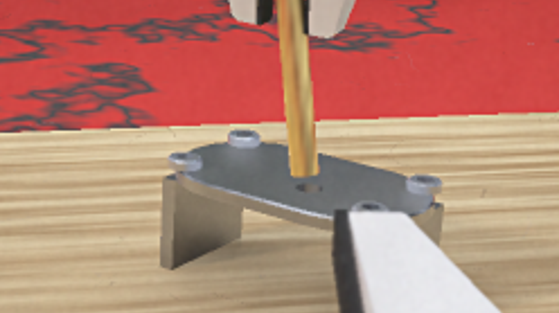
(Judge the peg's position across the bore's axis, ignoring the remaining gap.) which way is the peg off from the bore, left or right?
left

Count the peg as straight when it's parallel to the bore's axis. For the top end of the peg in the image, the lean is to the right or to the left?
left

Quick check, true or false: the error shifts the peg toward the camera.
True
